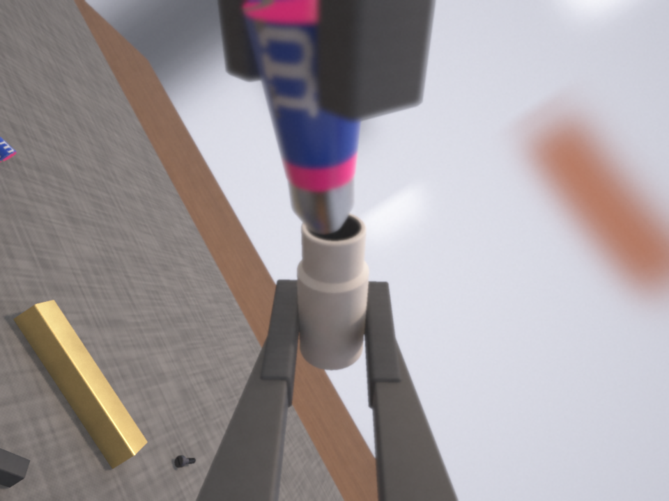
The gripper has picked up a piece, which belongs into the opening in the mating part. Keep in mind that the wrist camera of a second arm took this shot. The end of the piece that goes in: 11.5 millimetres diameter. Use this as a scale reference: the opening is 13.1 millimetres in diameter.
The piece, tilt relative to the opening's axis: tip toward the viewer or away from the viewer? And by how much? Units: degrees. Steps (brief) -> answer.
If it were straight, the piece would be seen about 59° from end-on
It's seen about 51° from end-on
Its rear end leans 59 - 51 = 8° toward the viewer, so its tip points away from the viewer
Final answer: 8° away
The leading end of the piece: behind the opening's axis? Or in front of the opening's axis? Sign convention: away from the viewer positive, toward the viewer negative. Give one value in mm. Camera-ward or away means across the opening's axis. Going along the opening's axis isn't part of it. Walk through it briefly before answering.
Tip at x=324, y=221, opening at x=333, y=226
Gap along the axis ≈ 16.2 mm
Pushed straight in, it lands at x=323, y=288
Its miss has a component of 61.7 px toward the viewer
Scale that way ≈ 2.46 px/mm
Offset = 61.7 / 2.46 = 25.1 mm
Final answer: -25.1
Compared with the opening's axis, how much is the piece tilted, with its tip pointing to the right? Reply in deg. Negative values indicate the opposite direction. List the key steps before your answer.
Tip at x=324, y=221
30 mm back along its center line: x=312, y=57
If it were straight, that would be at x=325, y=49
The difference has a component of 12.0 px to the left
At about 6.88 px/mm, that's 12.0 / 6.88 = 1.7 mm
Its rear end leans asin(1.7 / 30) = 3° that way, so its tip points to the right
Final answer: 3
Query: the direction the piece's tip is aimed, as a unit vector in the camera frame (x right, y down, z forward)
[0.04, 0.73, 0.68]
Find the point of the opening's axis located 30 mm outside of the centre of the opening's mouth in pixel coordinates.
x=336, y=108
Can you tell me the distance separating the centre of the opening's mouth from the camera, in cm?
11.2 cm
